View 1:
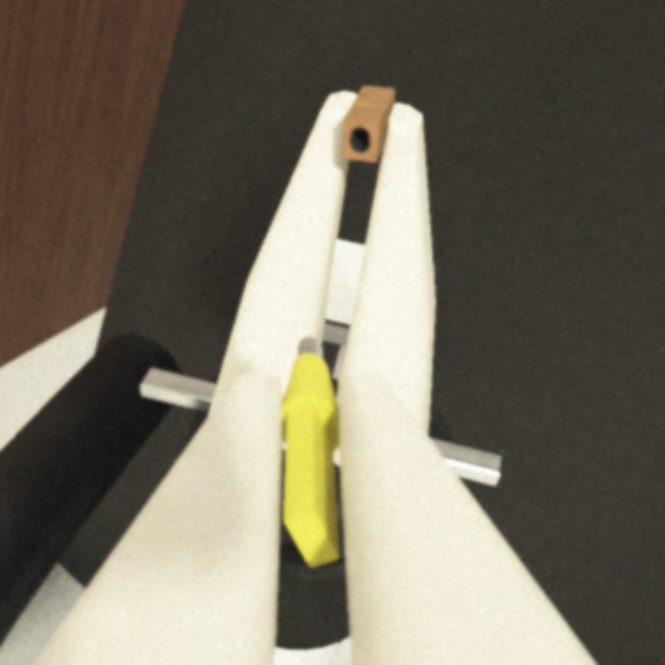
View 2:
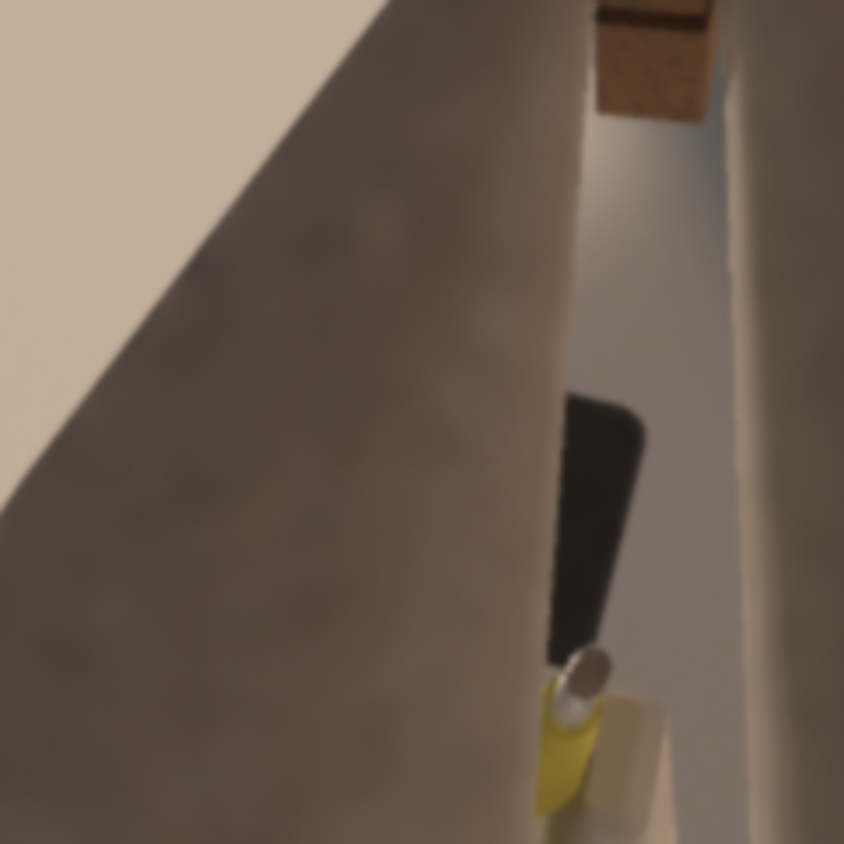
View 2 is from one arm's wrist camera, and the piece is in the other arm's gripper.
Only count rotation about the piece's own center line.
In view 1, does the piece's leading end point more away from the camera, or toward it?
Away
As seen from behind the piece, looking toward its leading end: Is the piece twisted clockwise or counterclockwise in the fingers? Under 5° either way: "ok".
Counterclockwise
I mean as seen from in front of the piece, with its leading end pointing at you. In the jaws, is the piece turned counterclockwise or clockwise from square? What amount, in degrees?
Clockwise, 22°
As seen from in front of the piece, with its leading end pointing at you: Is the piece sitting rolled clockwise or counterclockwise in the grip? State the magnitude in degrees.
Clockwise, 22°
